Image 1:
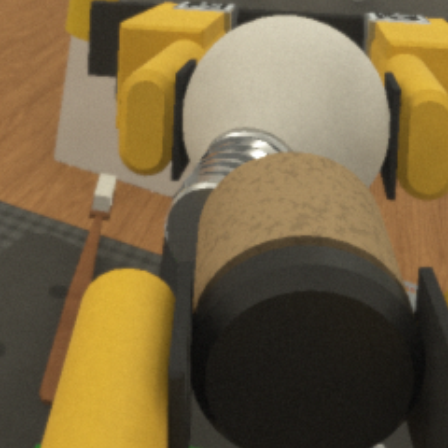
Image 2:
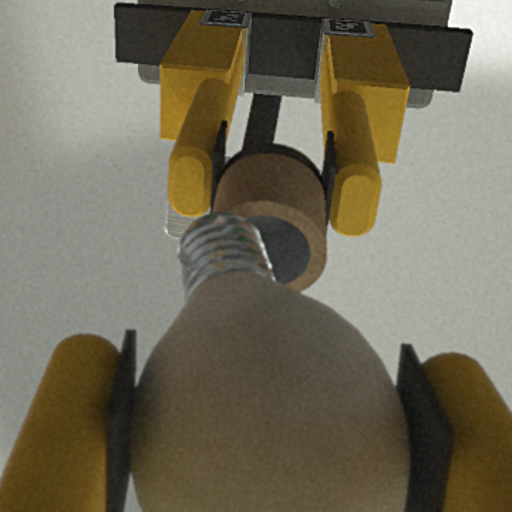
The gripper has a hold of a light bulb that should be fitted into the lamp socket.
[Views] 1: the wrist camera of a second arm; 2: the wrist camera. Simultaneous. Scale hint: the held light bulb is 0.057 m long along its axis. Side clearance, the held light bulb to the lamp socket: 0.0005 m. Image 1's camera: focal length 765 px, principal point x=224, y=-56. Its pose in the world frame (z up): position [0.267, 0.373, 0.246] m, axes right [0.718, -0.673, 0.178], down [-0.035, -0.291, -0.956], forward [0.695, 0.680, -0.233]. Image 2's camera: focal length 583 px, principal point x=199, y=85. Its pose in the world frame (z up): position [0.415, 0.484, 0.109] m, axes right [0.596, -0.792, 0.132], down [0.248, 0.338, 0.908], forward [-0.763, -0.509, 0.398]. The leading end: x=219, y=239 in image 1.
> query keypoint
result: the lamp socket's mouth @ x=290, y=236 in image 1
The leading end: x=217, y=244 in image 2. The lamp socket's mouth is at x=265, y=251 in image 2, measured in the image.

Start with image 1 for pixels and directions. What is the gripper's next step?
Swing the light bulb's rear end 17.3° to the left, pivoting on its leading end. Shift the light bulb 10 mm to the right and 2 mm toward the viewer. Then push it straight in.
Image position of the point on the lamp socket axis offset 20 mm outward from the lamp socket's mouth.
x=280, y=160
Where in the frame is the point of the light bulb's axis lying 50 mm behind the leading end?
x=298, y=94
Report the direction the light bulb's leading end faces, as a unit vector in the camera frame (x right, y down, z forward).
[-0.31, 0.21, -0.93]
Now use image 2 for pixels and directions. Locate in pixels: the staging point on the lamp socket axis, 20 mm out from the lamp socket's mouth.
x=258, y=329
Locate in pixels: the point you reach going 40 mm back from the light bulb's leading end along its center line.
x=267, y=438
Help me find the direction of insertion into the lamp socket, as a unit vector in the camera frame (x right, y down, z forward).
[0.16, -0.41, 0.90]
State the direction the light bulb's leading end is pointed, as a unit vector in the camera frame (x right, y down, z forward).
[-0.14, -0.42, 0.90]
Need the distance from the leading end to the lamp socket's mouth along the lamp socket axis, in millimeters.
2 mm
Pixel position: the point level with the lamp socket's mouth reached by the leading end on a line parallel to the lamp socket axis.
x=219, y=236
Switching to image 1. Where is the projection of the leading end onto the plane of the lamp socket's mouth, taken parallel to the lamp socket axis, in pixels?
x=218, y=250
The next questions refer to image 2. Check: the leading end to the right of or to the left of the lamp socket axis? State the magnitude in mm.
left, 10 mm
